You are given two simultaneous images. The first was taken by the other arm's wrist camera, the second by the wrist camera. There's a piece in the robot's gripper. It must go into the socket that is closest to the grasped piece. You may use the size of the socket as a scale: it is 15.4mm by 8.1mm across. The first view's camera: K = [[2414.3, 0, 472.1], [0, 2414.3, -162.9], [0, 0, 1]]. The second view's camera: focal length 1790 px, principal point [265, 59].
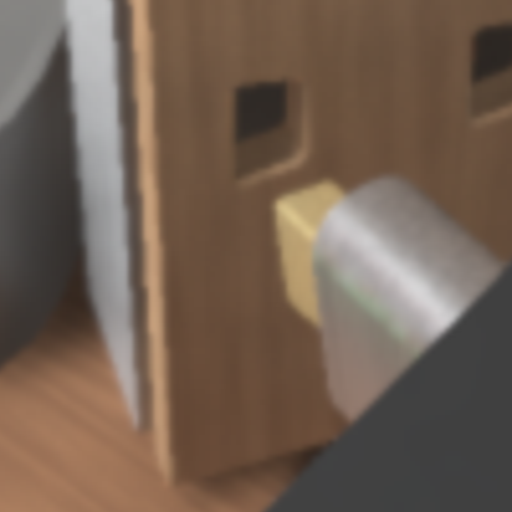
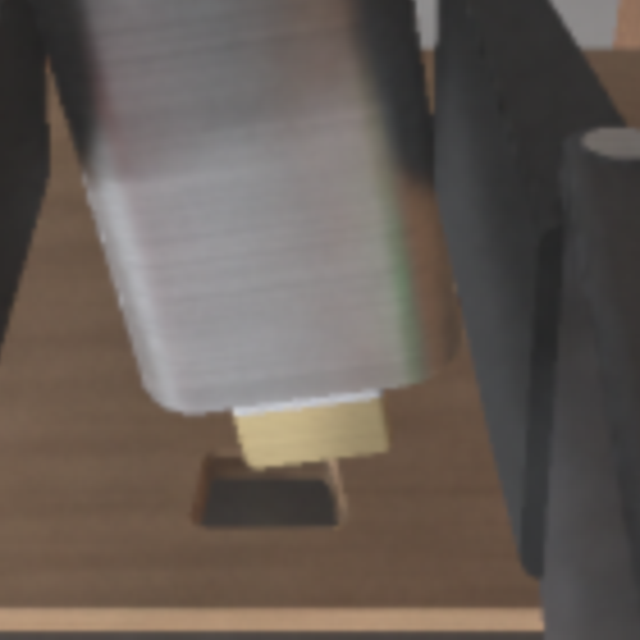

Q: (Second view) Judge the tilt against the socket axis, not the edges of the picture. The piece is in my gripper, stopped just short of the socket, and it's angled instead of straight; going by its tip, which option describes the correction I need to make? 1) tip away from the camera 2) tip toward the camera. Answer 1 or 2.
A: 1
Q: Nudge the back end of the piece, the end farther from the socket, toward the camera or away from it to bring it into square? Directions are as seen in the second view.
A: Toward the camera
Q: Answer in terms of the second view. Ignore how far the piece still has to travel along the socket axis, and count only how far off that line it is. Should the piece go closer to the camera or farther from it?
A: Closer
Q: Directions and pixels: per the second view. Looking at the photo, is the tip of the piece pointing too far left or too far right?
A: It's pointing too far right.
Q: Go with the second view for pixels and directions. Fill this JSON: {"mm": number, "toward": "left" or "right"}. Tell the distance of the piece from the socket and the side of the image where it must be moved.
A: {"mm": 5, "toward": "left"}
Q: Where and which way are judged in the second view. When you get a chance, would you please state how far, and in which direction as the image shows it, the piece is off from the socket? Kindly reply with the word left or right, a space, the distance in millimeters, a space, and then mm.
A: right 5 mm
